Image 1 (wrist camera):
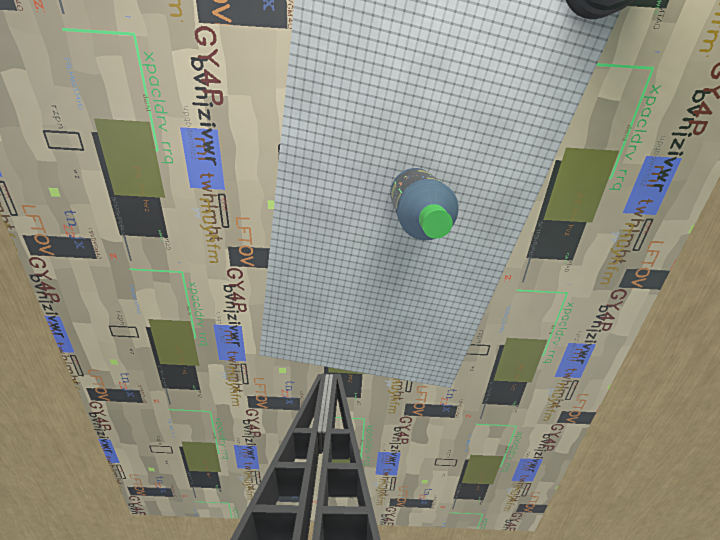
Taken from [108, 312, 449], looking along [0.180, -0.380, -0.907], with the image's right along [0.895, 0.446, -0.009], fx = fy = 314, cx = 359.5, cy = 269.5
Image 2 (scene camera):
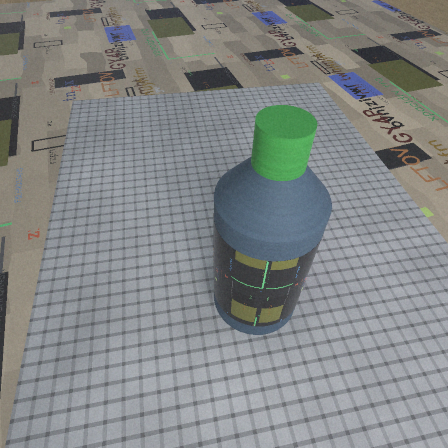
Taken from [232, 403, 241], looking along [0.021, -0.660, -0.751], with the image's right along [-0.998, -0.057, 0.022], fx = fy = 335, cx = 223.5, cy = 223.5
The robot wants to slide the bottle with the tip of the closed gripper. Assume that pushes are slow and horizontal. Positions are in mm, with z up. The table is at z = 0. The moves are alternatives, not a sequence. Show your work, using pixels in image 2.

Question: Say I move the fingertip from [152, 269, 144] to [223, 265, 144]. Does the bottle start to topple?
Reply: Center of mass: [263, 246]
Path: [405, 157] to [255, 144]
The push is 144 mm up, and the edge of the base is 33 mm past the center of mass.
Tipping takes table friction over about 0.2, and most tables have more.
Answer: Yes

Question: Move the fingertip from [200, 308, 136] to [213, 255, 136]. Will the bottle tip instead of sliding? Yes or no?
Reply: Center of mass: [263, 246]
Path: [307, 225] to [273, 148]
The push is 136 mm up, and the edge of the base is 33 mm past the center of mass.
Tipping takes table friction over about 0.2, and most tables have more.
Answer: Yes
